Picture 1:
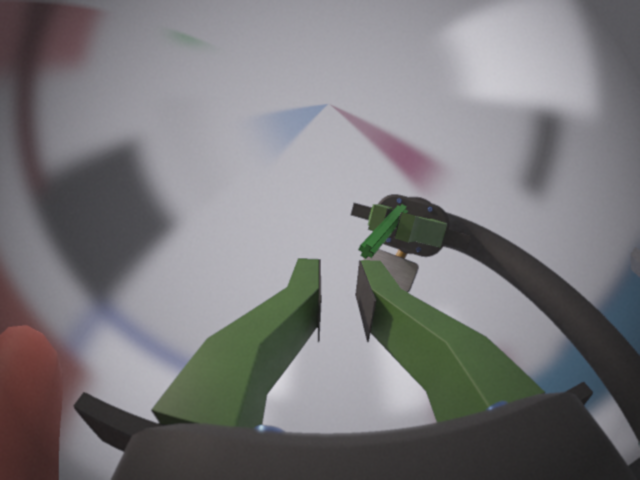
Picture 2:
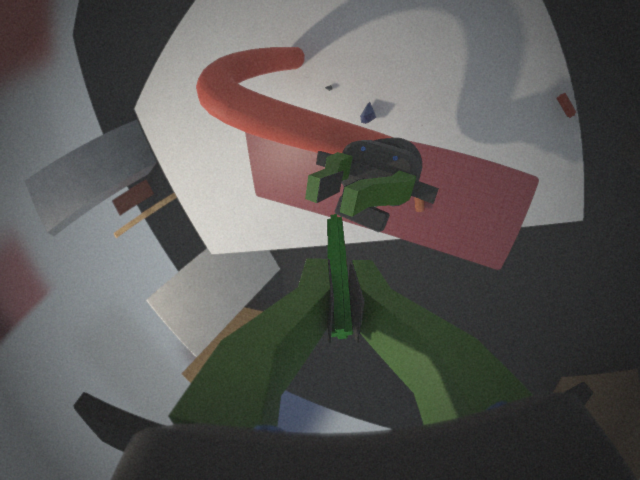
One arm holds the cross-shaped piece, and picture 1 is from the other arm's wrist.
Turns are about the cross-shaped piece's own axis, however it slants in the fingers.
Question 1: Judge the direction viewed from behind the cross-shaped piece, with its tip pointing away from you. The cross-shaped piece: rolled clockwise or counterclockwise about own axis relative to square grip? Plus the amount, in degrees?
14 deg counterclockwise
